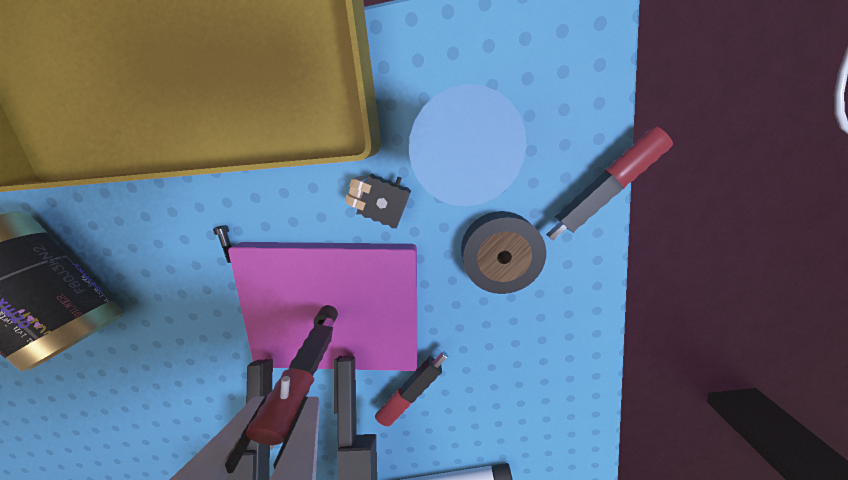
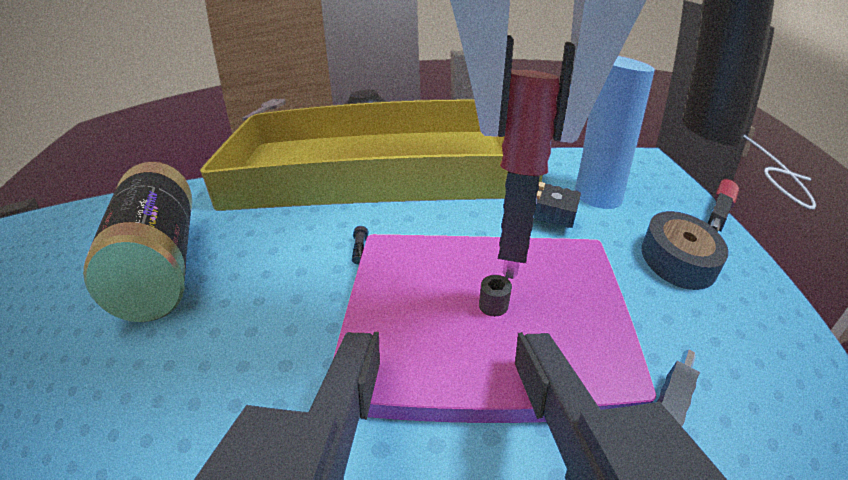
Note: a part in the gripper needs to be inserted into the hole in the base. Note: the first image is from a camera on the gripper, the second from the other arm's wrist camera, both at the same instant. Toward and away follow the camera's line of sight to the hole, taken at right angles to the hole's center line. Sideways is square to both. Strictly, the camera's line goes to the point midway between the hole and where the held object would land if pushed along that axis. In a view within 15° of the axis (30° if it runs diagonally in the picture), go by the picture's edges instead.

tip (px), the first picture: (329, 321)
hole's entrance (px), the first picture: (322, 323)
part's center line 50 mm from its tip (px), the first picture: (290, 391)
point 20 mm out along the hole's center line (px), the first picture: (309, 346)
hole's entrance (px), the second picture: (496, 284)
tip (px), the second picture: (510, 274)
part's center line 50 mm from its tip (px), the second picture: (527, 142)
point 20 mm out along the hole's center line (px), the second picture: (502, 239)
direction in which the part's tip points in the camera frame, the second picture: [0.03, 0.78, 0.62]
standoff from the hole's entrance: 2.3 mm
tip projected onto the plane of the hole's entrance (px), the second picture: (509, 279)
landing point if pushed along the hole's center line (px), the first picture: (330, 319)

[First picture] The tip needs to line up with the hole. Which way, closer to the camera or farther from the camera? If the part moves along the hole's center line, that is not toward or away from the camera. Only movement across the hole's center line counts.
farther

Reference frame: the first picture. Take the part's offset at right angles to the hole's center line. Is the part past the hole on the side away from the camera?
No

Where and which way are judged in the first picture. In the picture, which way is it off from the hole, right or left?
right

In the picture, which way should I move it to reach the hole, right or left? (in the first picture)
left

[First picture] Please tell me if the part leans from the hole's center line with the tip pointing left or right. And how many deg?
0 degrees

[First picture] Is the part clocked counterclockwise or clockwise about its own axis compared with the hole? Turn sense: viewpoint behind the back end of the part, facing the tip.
clockwise
